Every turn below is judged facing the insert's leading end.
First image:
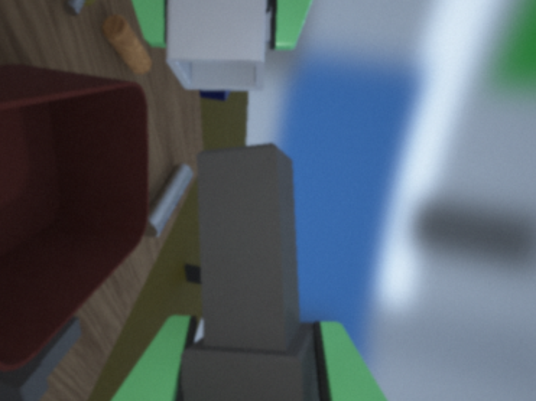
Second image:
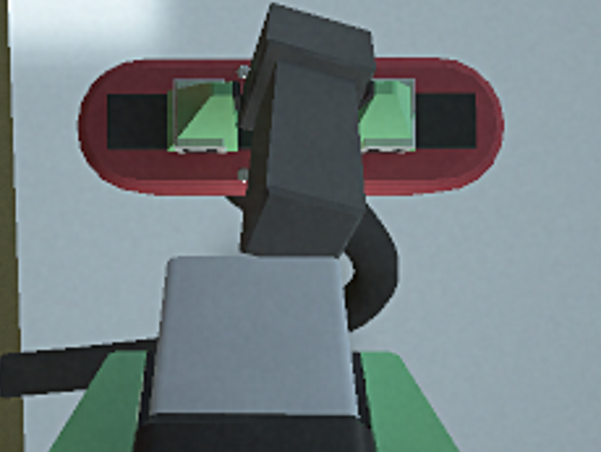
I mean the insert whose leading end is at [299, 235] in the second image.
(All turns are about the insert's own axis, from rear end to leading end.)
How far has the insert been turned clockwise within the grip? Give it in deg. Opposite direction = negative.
16
